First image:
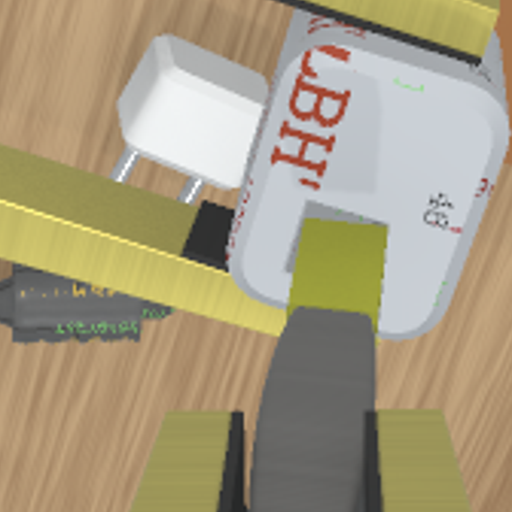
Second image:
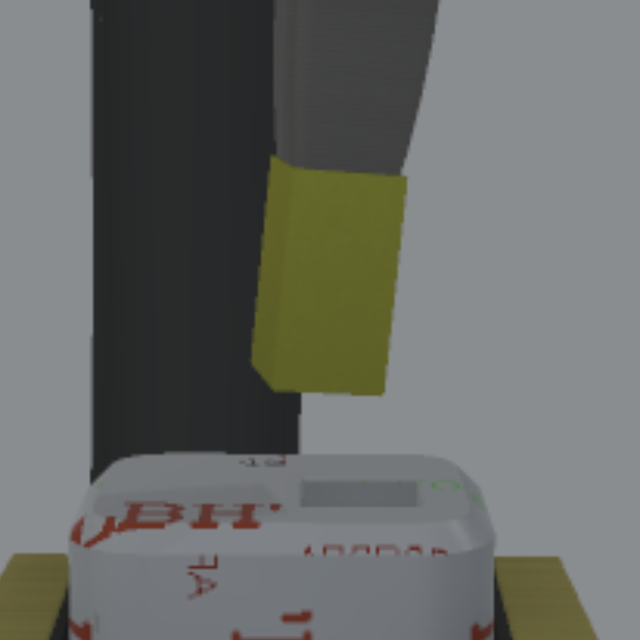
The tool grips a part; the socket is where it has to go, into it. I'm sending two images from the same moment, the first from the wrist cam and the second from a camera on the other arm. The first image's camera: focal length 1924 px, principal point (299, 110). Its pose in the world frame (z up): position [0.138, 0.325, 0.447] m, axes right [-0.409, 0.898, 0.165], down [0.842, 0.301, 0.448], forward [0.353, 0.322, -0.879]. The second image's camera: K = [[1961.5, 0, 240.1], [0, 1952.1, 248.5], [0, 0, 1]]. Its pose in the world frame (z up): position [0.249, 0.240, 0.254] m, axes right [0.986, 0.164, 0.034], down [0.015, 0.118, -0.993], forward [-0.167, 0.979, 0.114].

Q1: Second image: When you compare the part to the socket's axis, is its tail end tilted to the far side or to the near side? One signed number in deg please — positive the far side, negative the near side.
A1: 0
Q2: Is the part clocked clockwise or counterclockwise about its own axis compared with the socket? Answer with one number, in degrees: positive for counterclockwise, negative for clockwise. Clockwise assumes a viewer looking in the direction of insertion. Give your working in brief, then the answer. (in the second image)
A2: Across its leading end, its midline runs from (263, 378) to (367, 384)
Matched to the socket, that would run from (262, 375) to (368, 386)
So it's rolled about 13° counterclockwise
So: 13
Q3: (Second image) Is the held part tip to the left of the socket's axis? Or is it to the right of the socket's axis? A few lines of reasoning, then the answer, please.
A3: Leading end at (315, 381), socket at (361, 491)
Gap along the axis ≈ 9.5 mm
Pushed straight in, it lands at (315, 490)
Its miss has a component of 45.7 px left
Scale that way ≈ 11.74 px/mm
Offset = 45.7 / 11.74 = 3.9 mm
So: left
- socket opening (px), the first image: (335, 249)
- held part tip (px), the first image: (343, 255)
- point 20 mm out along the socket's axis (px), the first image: (327, 326)
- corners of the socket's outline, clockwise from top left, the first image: (307, 201), (387, 225), (362, 295), (284, 272)
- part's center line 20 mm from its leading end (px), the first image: (328, 353)
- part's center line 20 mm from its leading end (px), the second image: (339, 148)
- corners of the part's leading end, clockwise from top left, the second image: (253, 366), (354, 372), (380, 396), (273, 390)
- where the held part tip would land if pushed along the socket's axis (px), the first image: (346, 221)
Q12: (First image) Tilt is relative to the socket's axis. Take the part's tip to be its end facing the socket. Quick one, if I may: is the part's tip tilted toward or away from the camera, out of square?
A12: Toward
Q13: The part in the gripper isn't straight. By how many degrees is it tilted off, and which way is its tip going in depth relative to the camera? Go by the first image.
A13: 6°, tip toward the camera
